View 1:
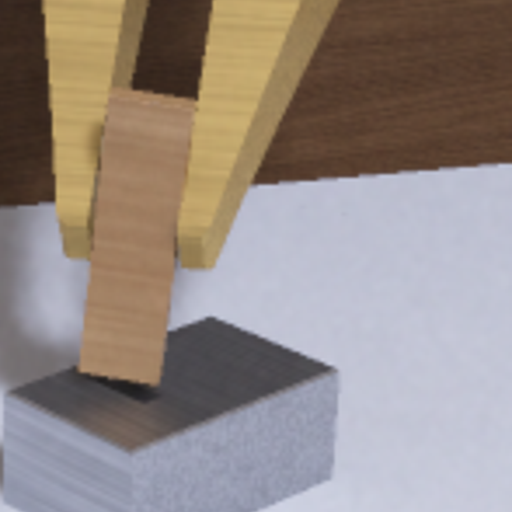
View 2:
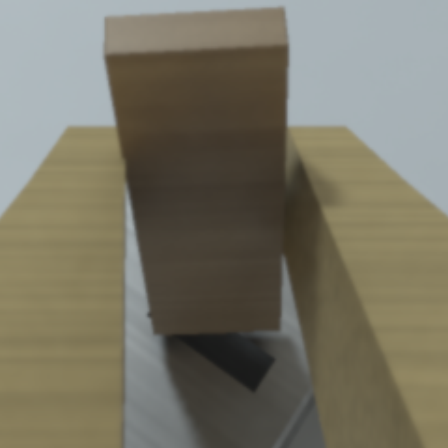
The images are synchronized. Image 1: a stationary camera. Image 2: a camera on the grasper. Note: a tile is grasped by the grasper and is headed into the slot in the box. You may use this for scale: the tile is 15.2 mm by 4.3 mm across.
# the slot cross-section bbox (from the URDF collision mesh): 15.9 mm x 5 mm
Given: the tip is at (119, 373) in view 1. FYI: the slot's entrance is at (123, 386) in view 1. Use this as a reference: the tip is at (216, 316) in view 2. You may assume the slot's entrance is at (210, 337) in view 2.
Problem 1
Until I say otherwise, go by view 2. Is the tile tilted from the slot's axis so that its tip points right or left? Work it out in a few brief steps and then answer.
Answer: Tip at (216, 316)
50 mm back along its center line: (198, 73)
If it were straight, that would be at (252, 107)
The difference has a component of 60.0 px left
At about 11.64 px/mm, that's 60.0 / 11.64 = 5.2 mm
Its tail end leans asin(5.2 / 50) = 6° that way, so its tip points right
Final answer: Right
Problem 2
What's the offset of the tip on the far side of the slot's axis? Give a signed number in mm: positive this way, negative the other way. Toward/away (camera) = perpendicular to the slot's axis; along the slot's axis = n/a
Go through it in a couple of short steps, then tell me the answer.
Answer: View 2: tip at (216, 316), slot at (210, 337)
View 1: tip at (119, 373), slot at (123, 386)
Let g be the gap along the axis, d the offset away from view 2's camera, and s the offset to the right in view 2
s ≈ 0.3 mm
In view 2 it looks 2.5 mm out along the axis: 0.33 g + 0.94 d = 2.5
In view 1 it looks 2.4 mm out along the axis: 0.91 g - 0.39 d + 0.15 s = 2.4
Solving: g = 3.2 mm, d = 1.5 mm
Final answer: 1.5
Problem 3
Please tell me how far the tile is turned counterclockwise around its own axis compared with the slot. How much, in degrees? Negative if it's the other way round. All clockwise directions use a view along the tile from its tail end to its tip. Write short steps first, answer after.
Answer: Across its tip, its midline runs from (153, 318) to (279, 314)
Matched to the slot, that would run from (164, 283) to (270, 351)
So it's rolled about 36° counterclockwise
Final answer: 36
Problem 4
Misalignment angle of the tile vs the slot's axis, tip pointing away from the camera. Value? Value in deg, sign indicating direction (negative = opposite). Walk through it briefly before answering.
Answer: Tip at (216, 316)
50 mm back along its center line: (198, 73)
If it were straight, that would be at (252, 107)
The difference has a component of 25.1 px away from the camera
At about 9.93 px/mm, that's 25.1 / 9.93 = 2.5 mm
Its tail end leans asin(2.5 / 50) = 3° that way, so its tip points toward the camera
Final answer: -3
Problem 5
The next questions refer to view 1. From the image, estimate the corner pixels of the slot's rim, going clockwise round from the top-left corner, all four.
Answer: (85, 377), (104, 369), (162, 396), (143, 403)
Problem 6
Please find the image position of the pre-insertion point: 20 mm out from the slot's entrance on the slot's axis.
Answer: (126, 288)
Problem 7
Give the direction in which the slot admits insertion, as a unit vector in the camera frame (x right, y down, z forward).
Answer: [-0.01, 0.87, 0.50]
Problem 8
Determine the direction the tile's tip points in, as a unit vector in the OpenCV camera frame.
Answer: [-0.08, 0.82, 0.57]
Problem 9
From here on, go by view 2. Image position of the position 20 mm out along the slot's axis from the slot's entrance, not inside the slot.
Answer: (221, 274)
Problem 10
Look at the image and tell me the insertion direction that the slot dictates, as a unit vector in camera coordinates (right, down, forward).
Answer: [0.00, 0.61, 0.79]
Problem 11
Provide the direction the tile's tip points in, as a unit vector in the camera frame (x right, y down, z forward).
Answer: [0.09, 0.66, 0.75]
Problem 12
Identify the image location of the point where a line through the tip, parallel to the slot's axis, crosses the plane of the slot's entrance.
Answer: (214, 325)
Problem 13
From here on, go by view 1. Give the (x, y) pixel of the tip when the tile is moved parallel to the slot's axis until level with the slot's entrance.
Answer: (119, 389)
